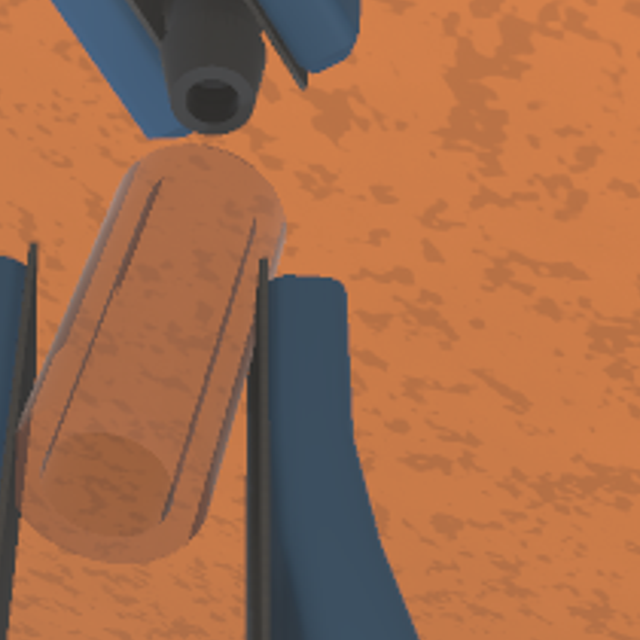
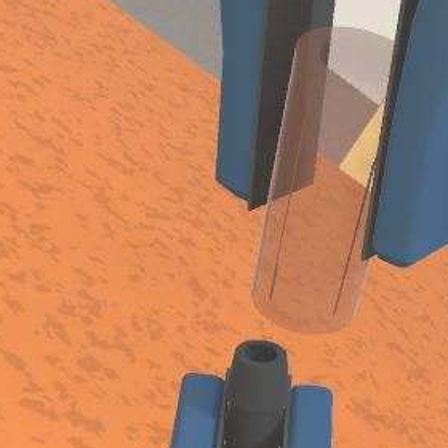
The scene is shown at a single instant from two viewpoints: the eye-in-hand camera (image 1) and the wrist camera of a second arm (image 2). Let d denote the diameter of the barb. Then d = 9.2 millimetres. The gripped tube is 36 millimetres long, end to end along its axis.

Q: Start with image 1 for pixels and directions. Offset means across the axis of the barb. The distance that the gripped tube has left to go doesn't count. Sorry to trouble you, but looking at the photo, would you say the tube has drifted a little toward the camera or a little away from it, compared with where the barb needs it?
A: away

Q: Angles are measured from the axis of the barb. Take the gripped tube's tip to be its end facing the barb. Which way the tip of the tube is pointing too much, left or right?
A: It points too much to the right.

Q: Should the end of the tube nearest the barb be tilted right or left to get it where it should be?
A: left

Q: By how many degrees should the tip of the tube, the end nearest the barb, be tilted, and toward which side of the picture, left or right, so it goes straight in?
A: 10° to the left

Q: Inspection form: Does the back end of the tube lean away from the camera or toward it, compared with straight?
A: The back end leans 7° toward the camera.

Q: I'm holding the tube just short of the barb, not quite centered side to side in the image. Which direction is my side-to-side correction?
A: Rightward.

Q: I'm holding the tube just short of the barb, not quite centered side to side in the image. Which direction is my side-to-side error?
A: Leftward.

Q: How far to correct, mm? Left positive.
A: -0.7 mm
